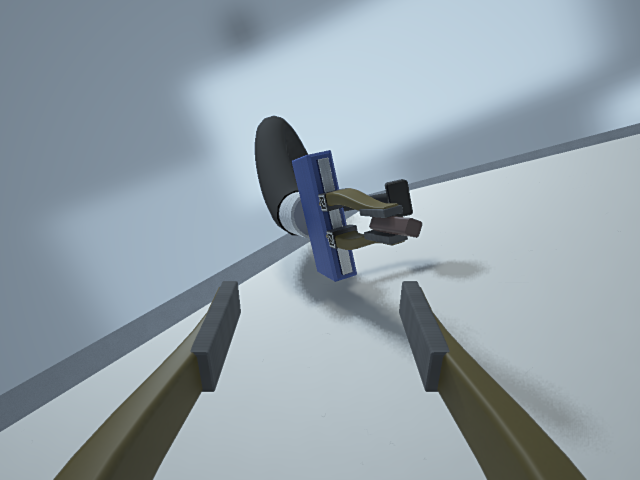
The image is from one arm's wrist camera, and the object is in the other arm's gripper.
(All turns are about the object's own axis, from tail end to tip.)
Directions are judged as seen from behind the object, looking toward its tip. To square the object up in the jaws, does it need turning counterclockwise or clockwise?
clockwise

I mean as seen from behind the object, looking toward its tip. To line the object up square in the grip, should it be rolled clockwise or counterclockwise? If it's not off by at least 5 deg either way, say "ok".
clockwise

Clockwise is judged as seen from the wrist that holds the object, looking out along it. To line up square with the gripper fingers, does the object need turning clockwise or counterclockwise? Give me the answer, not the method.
clockwise

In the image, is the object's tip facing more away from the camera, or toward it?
toward
